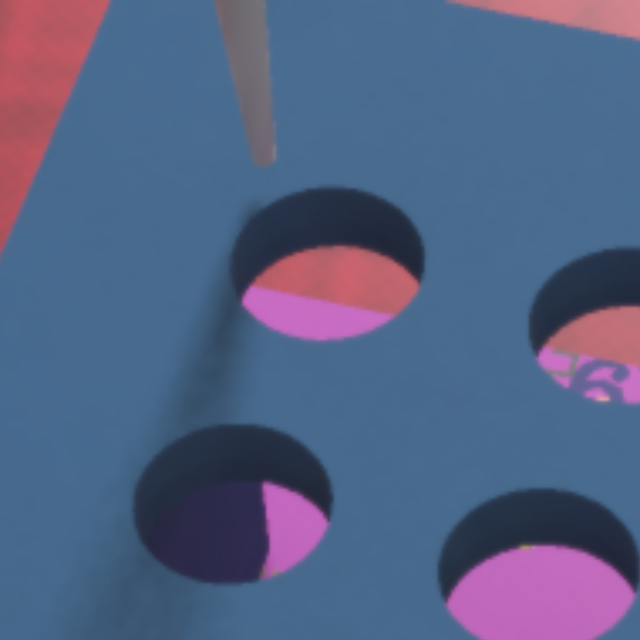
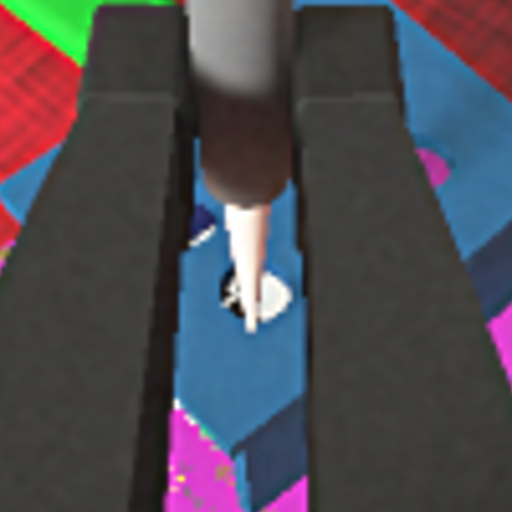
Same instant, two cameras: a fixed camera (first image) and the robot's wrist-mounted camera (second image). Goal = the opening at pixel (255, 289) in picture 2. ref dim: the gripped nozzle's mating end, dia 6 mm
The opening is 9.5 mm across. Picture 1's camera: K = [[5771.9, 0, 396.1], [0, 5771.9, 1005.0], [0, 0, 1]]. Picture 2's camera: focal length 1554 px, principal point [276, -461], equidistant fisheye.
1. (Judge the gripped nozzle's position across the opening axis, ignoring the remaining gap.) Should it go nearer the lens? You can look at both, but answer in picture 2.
No
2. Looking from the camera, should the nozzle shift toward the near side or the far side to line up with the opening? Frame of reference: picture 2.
Far side
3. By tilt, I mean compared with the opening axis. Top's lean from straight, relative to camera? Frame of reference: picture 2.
2° toward the camera.
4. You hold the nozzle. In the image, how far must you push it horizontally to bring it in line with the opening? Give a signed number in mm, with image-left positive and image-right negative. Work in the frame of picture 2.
-0.7 mm
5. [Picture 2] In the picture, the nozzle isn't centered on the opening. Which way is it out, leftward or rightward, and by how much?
Leftward, 0.7 mm
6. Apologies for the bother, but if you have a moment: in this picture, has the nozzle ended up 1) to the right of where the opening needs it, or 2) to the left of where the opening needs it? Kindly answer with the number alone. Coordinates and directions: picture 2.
2
